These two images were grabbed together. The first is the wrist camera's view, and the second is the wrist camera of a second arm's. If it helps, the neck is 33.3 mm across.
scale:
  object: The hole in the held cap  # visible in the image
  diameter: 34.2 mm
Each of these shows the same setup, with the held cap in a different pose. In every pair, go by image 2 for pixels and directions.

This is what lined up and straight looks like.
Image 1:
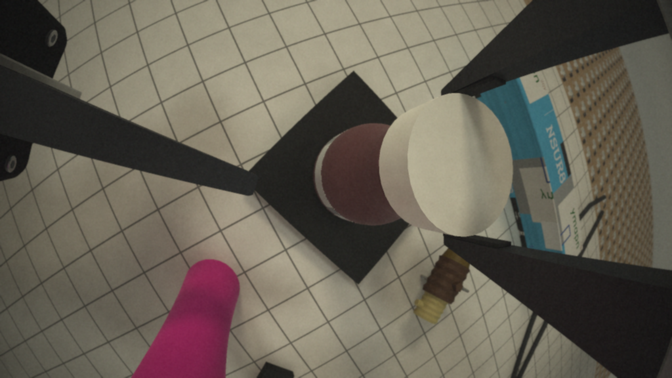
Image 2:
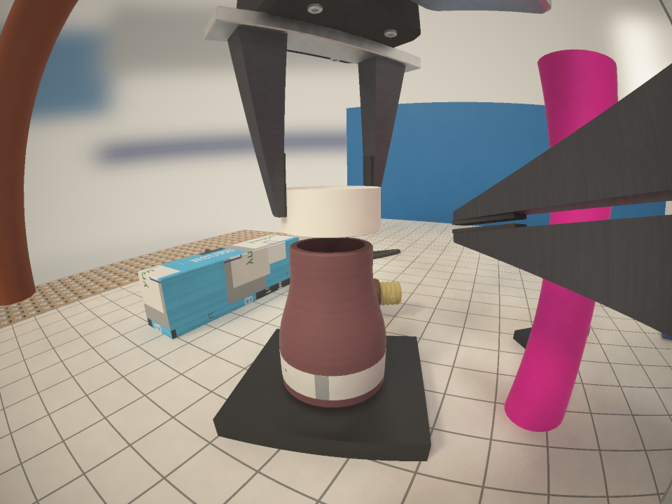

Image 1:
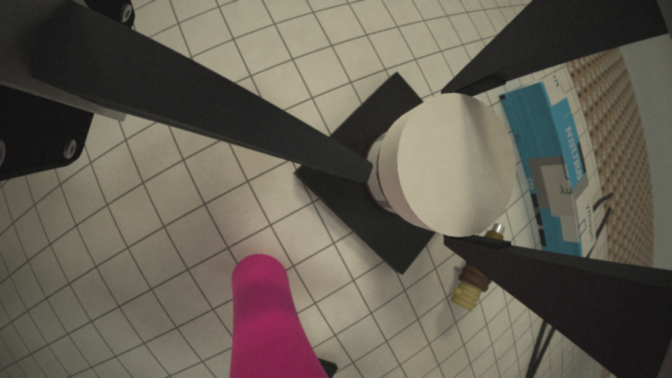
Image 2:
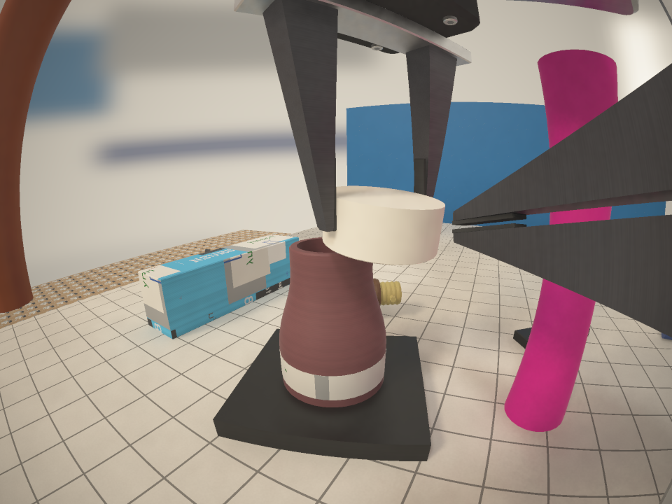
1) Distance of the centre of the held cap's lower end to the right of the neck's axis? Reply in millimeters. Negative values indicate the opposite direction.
17.8
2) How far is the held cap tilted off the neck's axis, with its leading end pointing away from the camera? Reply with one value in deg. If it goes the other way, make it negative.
6
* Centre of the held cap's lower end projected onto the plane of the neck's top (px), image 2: (379, 255)
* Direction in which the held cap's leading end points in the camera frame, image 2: [-0.08, 0.94, 0.34]

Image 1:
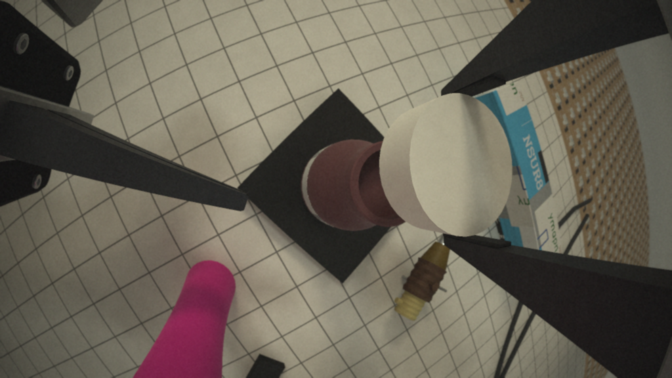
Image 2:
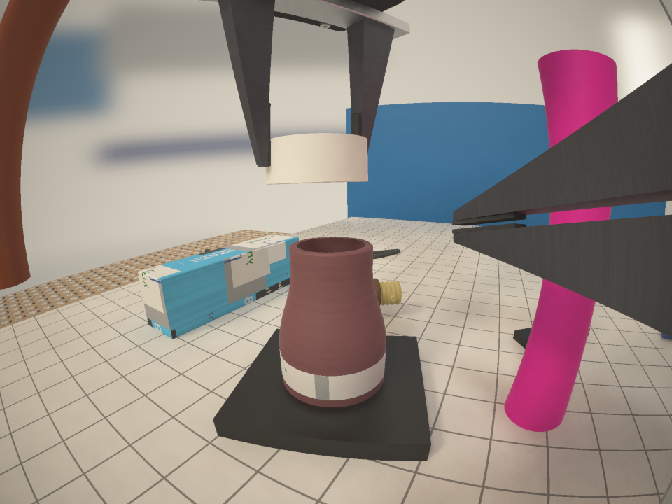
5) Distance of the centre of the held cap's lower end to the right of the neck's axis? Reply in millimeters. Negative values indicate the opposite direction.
-5.0
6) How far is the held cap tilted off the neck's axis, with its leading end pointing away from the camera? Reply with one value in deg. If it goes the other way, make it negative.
-1
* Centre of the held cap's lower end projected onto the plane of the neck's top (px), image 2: (318, 245)
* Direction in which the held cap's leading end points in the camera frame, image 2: [0.02, 0.97, 0.23]

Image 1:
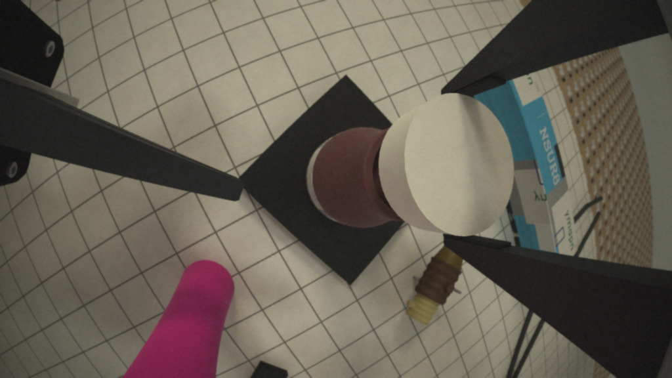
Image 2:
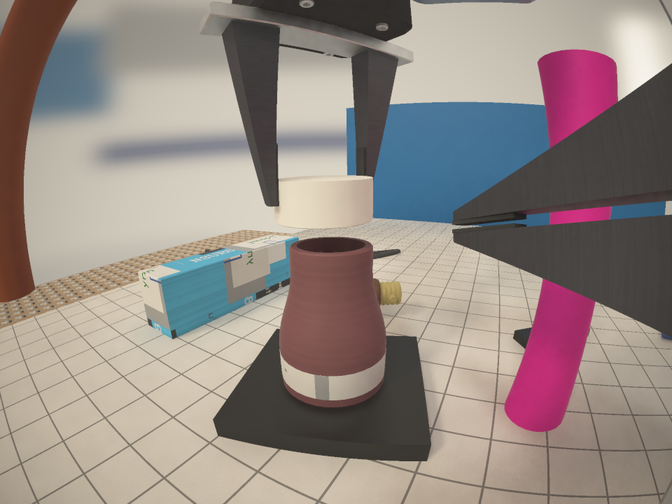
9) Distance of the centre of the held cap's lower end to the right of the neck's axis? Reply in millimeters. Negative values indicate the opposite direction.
-2.7
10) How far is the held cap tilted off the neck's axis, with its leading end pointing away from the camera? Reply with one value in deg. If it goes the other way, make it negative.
3
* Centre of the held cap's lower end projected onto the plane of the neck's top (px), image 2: (324, 243)
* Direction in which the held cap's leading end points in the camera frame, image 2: [0.02, 0.96, 0.29]

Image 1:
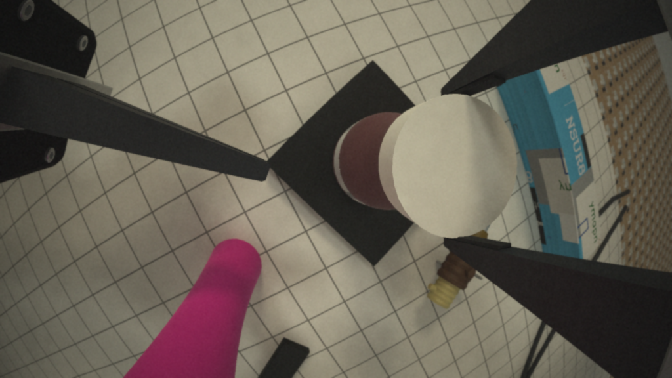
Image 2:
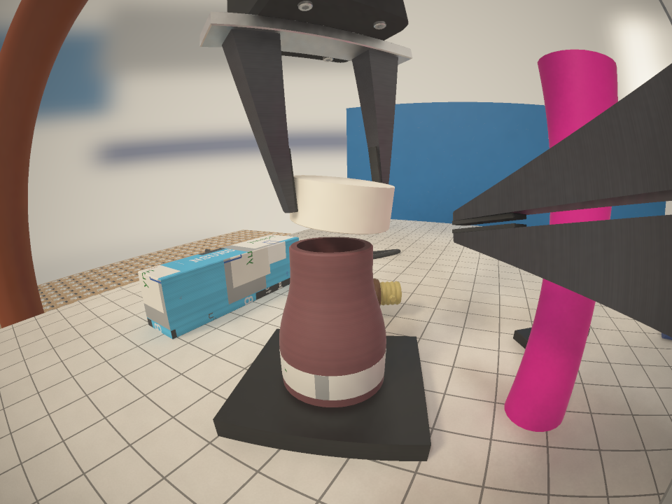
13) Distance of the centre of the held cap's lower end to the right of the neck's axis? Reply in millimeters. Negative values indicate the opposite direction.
3.4
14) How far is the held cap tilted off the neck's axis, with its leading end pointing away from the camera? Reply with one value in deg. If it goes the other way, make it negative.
3
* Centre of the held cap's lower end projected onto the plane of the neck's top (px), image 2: (339, 244)
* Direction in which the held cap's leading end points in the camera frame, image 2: [-0.10, 0.95, 0.29]
